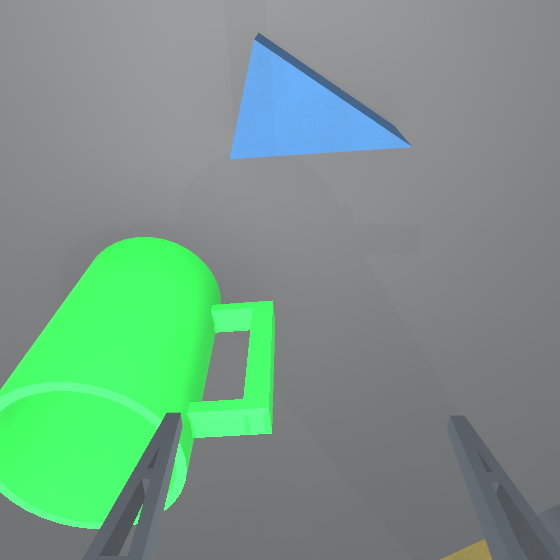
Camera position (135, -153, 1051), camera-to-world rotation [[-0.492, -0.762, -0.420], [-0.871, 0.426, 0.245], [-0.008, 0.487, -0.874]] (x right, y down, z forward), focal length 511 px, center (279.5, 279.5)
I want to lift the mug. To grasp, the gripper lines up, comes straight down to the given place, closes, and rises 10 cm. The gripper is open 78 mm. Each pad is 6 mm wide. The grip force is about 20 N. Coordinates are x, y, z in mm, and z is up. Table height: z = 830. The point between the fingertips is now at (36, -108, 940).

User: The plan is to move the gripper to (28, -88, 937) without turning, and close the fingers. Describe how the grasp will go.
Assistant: The fingers miss it, and close on air.

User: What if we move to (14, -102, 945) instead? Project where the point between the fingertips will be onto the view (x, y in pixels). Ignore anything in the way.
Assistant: (331, 485)
